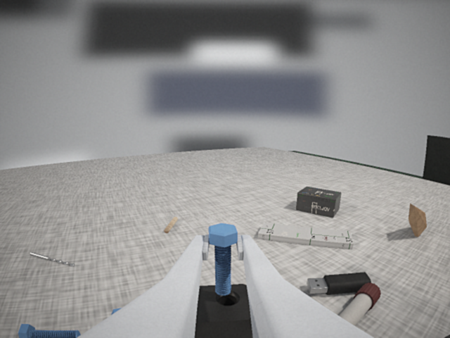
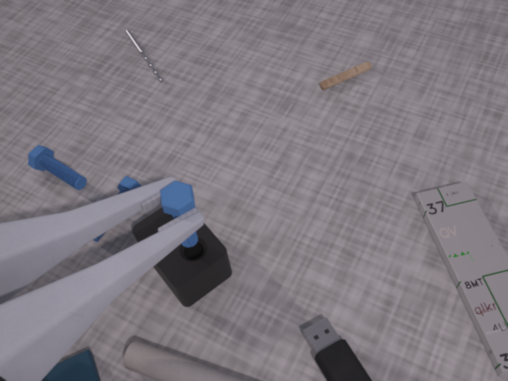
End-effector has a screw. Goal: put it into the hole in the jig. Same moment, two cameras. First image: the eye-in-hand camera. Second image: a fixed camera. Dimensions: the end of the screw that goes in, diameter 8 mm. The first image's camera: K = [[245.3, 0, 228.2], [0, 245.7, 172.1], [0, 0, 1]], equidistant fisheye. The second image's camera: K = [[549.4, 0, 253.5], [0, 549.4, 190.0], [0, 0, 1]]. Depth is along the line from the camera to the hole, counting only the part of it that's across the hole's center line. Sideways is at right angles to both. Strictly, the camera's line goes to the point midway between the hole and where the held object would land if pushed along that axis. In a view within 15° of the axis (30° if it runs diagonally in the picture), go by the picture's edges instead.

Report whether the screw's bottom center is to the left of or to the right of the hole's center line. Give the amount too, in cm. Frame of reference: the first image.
Left, 0.24 cm
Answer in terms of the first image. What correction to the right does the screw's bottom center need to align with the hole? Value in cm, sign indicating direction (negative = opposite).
0.24
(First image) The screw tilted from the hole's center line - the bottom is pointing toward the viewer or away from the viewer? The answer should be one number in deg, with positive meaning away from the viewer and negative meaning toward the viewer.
-2.4
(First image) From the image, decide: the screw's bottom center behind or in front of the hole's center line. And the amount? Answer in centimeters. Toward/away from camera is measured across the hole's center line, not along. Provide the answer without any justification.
Behind, 0.02 cm
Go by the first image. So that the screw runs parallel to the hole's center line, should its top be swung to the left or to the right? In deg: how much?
Right, 0.1°
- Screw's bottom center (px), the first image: (223, 291)
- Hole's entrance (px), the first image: (227, 298)
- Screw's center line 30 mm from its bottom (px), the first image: (222, 239)
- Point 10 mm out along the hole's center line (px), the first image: (227, 283)
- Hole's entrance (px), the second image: (193, 249)
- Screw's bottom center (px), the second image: (189, 240)
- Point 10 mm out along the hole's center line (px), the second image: (189, 238)
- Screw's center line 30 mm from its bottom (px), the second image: (178, 201)
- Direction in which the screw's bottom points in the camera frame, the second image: [0.04, 0.58, 0.81]
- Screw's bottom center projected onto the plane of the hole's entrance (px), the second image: (191, 245)
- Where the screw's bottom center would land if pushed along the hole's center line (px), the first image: (223, 297)
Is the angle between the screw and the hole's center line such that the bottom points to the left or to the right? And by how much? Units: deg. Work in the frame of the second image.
Left, 2.3°
